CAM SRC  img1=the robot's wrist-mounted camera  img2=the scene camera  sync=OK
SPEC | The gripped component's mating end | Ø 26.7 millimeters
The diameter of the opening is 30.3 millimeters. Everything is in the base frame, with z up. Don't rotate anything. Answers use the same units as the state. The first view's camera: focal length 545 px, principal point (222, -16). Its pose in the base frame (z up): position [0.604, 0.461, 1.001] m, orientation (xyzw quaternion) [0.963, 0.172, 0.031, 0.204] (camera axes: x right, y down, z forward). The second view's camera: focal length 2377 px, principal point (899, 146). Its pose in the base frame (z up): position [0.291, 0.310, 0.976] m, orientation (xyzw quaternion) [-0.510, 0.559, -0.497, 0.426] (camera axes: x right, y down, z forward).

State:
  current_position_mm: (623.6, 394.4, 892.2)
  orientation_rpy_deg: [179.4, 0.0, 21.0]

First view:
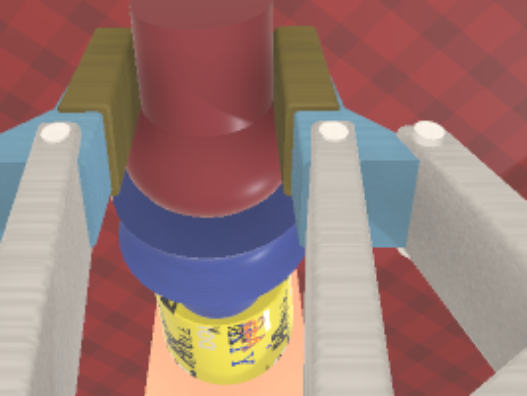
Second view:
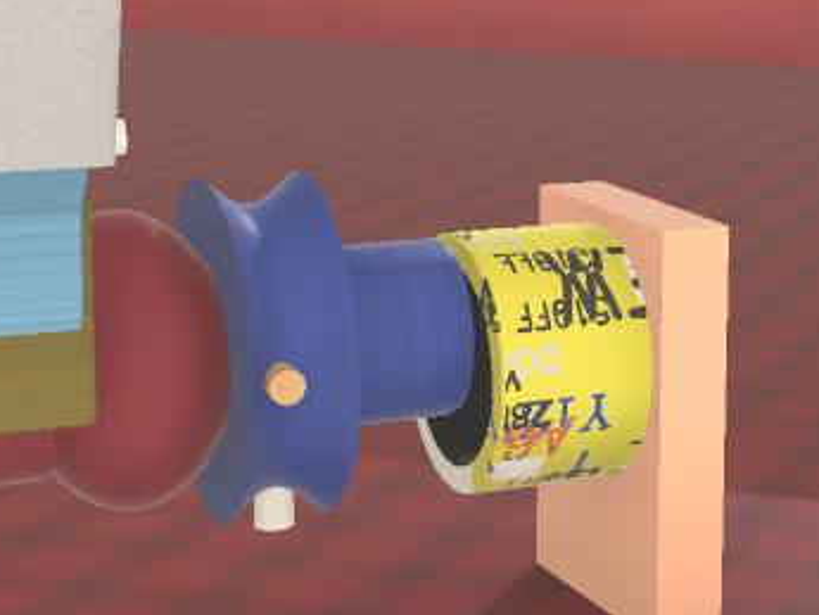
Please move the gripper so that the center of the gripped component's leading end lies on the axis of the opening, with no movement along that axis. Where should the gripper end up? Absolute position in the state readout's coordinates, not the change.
(624.0, 394.6, 886.1)
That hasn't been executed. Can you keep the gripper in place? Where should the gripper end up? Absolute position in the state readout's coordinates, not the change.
(623.6, 394.4, 892.2)
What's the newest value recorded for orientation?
[179.4, 0.0, 21.0]
